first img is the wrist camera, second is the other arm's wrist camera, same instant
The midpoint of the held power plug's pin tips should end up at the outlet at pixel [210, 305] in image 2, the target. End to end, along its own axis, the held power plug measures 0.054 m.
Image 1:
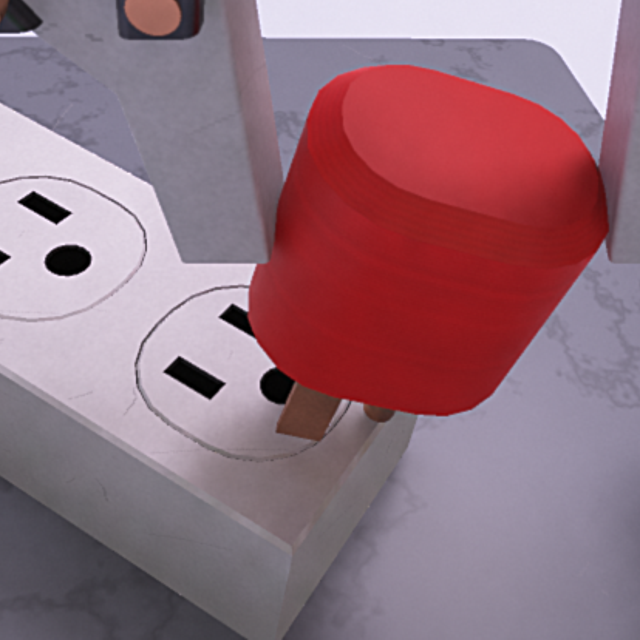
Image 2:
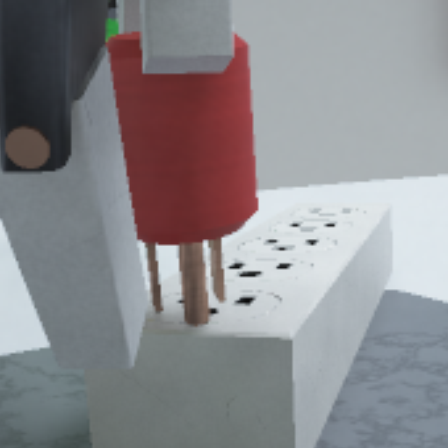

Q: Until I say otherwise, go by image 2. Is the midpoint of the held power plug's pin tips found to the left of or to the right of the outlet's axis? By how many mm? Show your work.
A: Bottom at (192, 311), outlet at (210, 305)
Gap along the axis ≈ 2.2 mm
Pushed straight in, it lands at (193, 322)
Its miss has a component of 18.0 px left
Scale that way ≈ 4.9 px/mm
Offset = 18.0 / 4.9 = 3.7 mm
Answer: Left, 3.7 mm
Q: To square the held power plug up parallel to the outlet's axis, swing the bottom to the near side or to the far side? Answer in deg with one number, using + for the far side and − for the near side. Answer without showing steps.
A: -9
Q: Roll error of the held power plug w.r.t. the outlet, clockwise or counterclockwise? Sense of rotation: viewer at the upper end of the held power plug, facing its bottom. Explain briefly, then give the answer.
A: Across its bottom, its midline runs from (157, 316) to (228, 305)
Matched to the outlet, that would run from (158, 310) to (227, 312)
So it's rolled about 27° counterclockwise
Answer: Counterclockwise
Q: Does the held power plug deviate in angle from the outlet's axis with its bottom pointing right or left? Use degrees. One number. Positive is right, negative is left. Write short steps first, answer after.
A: Bottom at (192, 311)
30 mm back along its center line: (178, 160)
If it were straight, that would be at (186, 156)
The difference has a component of 7.3 px left
At about 5.34 px/mm, that's 7.3 / 5.34 = 1.4 mm
Its upper end leans asin(1.4 / 30) = 3° that way, so its bottom points right
Answer: 3
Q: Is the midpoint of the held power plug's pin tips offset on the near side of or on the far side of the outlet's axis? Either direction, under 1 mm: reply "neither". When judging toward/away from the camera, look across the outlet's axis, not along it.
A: Near side
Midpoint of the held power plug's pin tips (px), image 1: (338, 401)
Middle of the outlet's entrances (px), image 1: (250, 365)
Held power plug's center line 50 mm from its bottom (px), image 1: (462, 165)
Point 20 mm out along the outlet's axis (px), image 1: (261, 274)
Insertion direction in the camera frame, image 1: [-0.21, 0.75, 0.63]
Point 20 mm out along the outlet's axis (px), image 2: (206, 211)
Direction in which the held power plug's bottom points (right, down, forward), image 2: [0.04, 0.93, 0.36]
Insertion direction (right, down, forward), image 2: [0.02, 0.98, 0.21]
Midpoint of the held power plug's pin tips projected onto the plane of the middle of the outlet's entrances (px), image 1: (336, 410)
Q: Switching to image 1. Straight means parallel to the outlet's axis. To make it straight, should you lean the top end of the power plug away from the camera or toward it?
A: away
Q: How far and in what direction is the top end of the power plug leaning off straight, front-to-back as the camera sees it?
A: 4° toward the camera
